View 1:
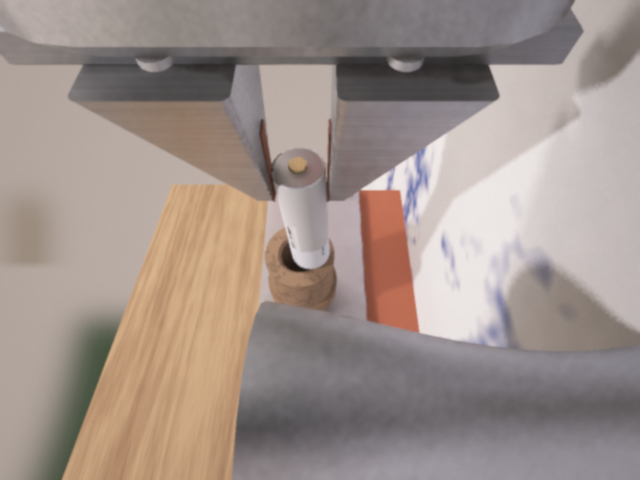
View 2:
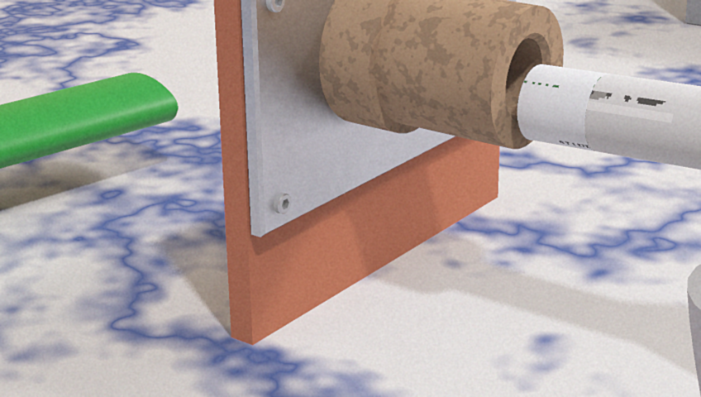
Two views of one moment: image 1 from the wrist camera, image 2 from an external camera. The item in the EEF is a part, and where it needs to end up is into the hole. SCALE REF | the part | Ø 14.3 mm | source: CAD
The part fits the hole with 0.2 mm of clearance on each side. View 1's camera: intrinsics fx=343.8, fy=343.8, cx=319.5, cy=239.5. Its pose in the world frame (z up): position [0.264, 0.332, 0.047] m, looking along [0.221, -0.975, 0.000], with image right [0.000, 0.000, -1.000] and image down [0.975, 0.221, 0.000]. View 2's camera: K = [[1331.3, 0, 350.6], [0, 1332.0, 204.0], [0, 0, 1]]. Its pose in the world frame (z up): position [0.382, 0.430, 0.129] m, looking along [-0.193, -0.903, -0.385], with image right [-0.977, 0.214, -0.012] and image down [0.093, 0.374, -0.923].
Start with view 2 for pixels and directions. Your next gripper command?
Swing the part's back end 2.3 degrees down in the image, pivoting on its tip. Shift the part 0.42 cm up in the image and 0.15 cm closer to the camera. Then slide it straight in.
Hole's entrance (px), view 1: (299, 253)
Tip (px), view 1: (311, 252)
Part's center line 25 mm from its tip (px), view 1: (305, 218)
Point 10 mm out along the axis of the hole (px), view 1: (298, 241)
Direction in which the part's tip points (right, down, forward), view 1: [0.04, 0.47, 0.88]
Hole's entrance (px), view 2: (528, 78)
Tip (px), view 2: (534, 102)
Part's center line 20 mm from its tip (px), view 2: (632, 117)
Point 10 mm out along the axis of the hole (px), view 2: (576, 87)
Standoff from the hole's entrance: 0.15 cm
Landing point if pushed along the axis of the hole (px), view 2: (527, 100)
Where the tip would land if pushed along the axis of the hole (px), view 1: (311, 253)
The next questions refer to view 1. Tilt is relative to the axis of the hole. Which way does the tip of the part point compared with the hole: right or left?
Right
